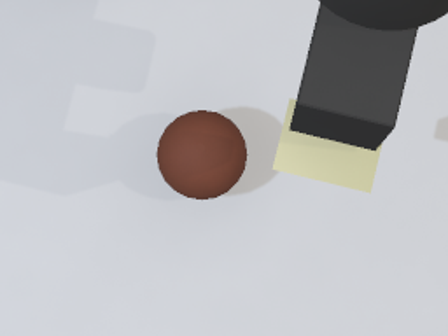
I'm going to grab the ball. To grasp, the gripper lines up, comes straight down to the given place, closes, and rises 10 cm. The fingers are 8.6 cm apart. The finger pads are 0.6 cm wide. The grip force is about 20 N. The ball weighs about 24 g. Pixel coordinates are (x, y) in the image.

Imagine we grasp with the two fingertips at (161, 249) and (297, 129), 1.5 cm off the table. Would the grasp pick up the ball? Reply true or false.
false
